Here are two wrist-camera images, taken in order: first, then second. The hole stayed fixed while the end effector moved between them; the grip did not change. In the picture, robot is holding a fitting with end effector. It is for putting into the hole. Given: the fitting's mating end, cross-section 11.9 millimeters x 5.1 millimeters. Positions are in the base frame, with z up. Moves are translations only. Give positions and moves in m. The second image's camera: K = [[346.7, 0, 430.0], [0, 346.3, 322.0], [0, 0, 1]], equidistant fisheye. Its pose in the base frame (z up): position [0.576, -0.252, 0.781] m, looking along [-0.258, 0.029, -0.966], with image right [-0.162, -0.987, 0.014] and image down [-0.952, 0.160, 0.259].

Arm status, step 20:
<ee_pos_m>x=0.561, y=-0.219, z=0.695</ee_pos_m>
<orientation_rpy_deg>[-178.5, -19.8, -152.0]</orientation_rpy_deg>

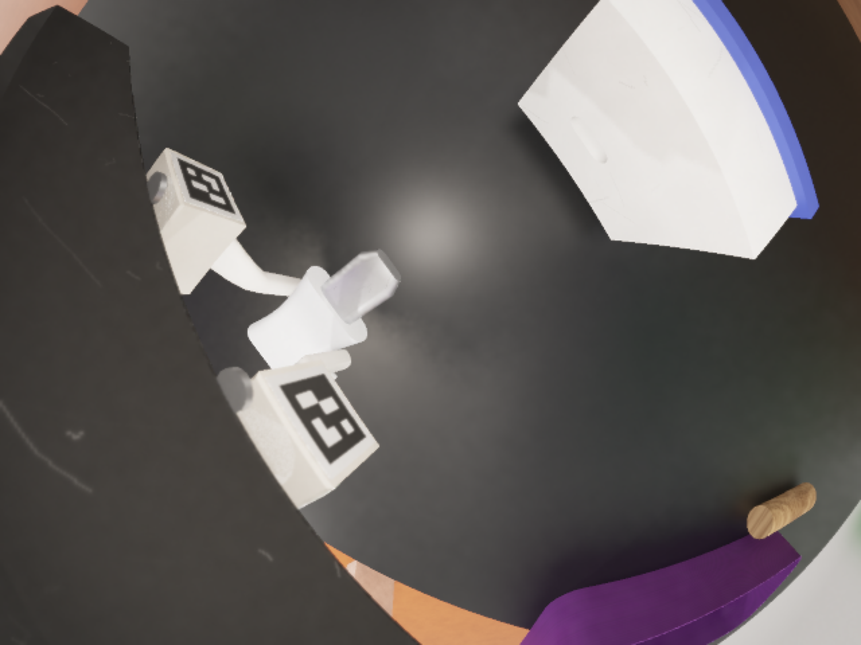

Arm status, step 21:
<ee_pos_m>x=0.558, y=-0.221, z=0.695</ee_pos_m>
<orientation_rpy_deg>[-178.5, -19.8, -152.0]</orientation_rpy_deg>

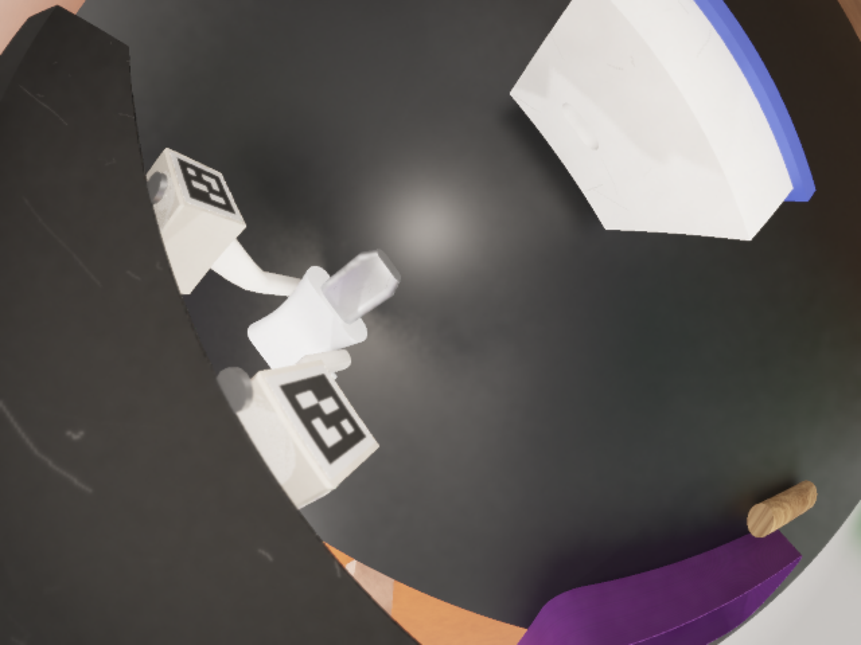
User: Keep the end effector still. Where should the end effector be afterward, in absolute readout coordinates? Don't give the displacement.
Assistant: x=0.558, y=-0.221, z=0.695
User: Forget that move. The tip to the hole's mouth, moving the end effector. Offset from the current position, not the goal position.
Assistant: x=0.027, y=-0.049, z=-0.003
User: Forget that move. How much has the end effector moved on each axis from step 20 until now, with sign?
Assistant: x=-0.003, y=-0.002, z=0.000
